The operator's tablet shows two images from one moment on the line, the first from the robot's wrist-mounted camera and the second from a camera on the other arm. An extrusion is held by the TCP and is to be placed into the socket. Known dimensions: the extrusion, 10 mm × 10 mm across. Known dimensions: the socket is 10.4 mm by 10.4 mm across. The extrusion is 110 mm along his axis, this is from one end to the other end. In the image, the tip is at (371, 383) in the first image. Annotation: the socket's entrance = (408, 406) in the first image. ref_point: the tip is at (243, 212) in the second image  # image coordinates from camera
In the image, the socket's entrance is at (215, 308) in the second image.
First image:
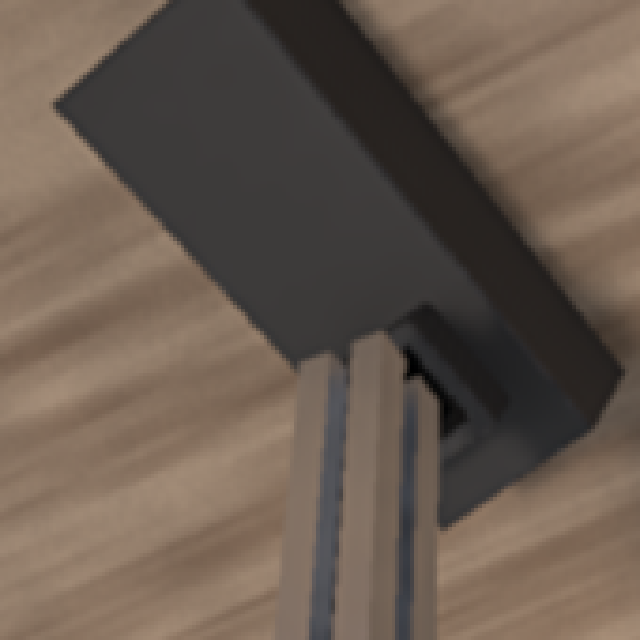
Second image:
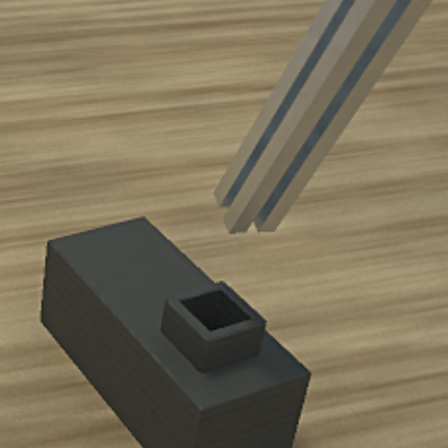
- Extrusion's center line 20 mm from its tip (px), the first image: (364, 504)
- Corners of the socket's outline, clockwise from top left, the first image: (345, 392), (407, 346), (470, 419), (409, 462)
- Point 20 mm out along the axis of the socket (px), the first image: (355, 465)
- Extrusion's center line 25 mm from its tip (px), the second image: (294, 131)
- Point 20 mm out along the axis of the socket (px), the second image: (231, 227)
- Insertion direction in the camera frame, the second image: [-0.04, 0.86, 0.51]
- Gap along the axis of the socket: 18 mm
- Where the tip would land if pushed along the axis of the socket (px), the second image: (228, 284)
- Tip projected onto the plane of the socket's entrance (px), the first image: (419, 334)
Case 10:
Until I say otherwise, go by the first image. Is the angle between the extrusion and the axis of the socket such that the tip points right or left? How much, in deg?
10° left
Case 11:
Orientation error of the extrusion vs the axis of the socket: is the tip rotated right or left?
Left
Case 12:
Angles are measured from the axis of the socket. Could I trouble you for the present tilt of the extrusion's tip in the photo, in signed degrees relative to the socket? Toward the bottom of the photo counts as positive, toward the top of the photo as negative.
-19°
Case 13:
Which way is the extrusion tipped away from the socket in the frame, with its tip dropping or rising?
rising
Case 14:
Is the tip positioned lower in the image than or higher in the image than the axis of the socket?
Higher
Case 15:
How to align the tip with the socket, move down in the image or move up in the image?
Down
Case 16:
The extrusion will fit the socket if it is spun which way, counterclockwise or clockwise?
counterclockwise
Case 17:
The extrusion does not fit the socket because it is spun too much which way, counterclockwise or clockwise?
clockwise
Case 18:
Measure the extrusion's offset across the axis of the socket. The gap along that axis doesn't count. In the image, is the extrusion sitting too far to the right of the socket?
Yes
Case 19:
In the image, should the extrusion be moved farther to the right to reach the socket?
No
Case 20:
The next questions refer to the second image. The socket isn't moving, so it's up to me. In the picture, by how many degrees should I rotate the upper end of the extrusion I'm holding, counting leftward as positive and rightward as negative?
14°
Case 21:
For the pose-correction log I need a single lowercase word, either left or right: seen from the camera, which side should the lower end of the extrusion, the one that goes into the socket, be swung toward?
right
